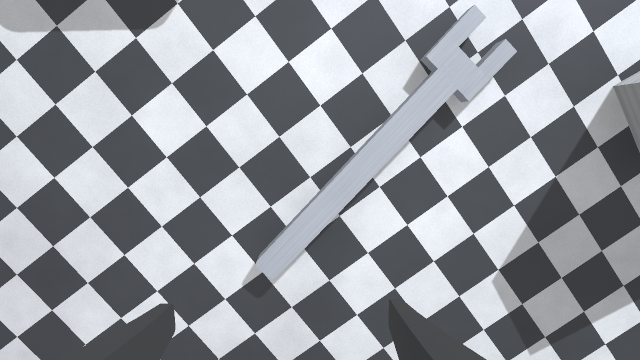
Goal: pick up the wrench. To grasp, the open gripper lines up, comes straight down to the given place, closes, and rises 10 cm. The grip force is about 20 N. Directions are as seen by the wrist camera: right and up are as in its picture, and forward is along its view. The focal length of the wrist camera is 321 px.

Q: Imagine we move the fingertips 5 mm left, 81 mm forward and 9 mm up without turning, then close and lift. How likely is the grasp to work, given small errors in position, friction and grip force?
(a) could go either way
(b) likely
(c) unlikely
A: a
